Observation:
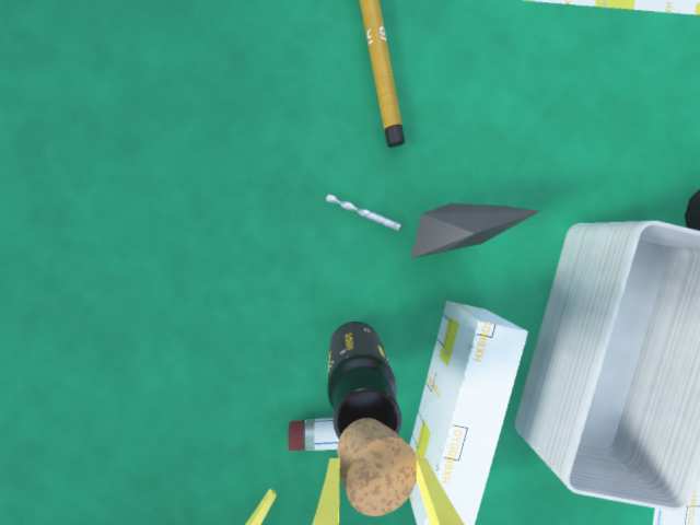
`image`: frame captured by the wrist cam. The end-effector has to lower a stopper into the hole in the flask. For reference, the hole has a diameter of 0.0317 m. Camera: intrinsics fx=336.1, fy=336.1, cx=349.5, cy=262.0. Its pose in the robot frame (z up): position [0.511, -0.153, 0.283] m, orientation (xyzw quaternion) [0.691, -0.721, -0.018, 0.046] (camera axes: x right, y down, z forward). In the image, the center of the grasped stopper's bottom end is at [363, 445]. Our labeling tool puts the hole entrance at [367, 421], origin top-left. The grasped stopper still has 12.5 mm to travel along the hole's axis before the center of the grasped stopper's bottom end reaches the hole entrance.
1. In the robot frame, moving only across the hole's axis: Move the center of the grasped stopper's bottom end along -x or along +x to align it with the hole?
+x

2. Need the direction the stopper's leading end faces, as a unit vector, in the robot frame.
[-0.05, 0.27, -0.96]

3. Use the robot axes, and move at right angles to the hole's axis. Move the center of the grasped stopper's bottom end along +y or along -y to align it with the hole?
-y

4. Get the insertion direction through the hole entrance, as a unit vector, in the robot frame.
[0.00, 0.00, -1.00]

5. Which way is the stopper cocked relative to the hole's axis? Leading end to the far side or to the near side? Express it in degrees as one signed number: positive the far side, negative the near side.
1

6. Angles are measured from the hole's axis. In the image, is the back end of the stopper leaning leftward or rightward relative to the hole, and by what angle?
Rightward, 16°

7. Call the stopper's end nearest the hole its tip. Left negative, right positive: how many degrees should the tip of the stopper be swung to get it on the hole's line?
16°

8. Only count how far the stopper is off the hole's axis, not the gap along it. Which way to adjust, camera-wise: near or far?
Near.

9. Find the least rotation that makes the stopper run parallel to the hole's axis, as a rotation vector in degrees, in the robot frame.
[-16, -3, 0]
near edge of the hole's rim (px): [363, 392]
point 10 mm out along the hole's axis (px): [369, 432]
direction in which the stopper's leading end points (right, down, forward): [-0.31, -0.03, 0.95]
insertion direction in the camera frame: [-0.04, -0.09, 1.00]
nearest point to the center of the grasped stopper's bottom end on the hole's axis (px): [370, 435]
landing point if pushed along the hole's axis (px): [361, 430]
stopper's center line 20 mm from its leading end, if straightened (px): [367, 474]
